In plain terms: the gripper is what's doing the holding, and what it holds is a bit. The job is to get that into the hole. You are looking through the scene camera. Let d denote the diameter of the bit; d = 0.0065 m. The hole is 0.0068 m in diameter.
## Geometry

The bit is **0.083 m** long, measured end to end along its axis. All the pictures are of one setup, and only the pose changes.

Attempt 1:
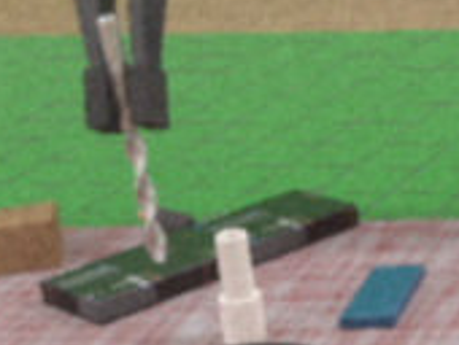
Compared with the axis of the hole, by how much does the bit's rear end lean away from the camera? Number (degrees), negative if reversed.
-2

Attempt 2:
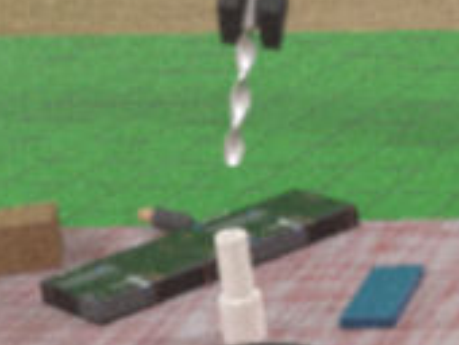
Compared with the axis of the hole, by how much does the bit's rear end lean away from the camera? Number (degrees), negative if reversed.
15

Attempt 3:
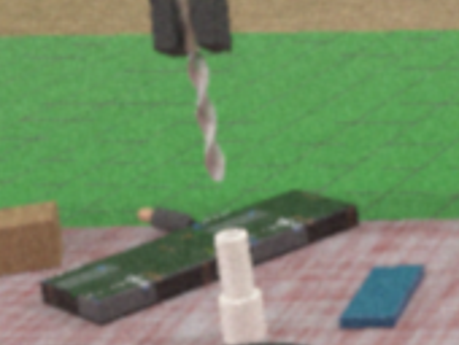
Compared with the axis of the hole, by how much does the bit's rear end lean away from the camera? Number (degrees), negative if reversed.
-5

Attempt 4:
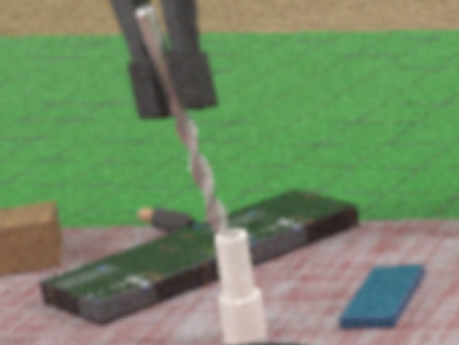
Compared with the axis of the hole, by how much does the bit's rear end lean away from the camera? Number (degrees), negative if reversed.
-6

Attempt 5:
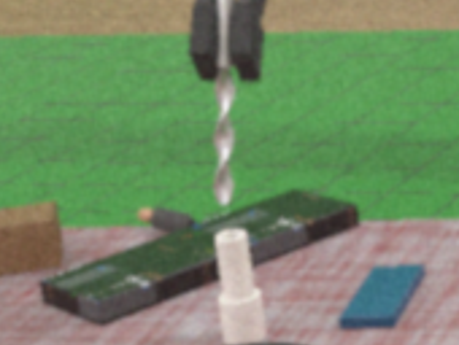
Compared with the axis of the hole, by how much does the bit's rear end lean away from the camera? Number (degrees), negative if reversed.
9

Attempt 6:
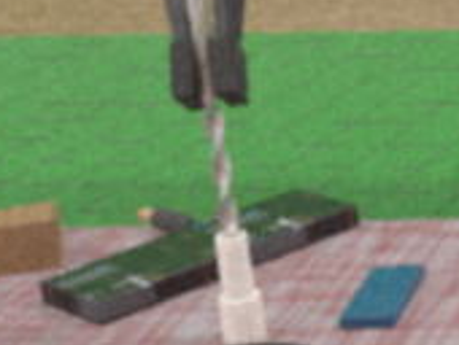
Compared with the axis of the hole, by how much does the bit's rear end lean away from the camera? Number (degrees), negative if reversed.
0

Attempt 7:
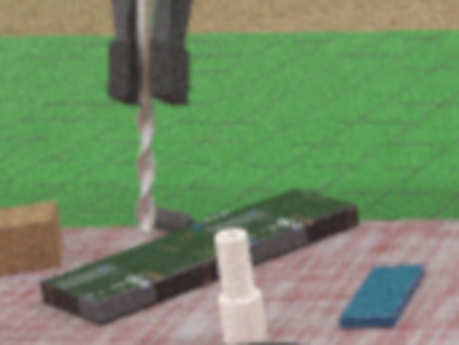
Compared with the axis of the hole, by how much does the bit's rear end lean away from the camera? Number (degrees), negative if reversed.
-2

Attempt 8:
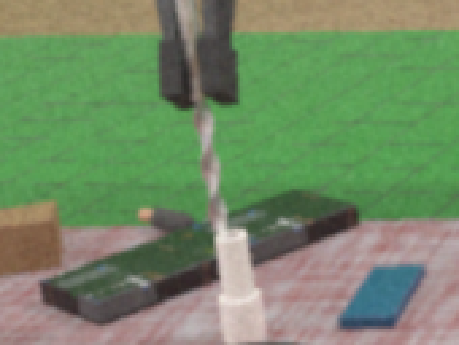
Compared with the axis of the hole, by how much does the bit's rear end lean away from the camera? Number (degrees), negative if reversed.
0
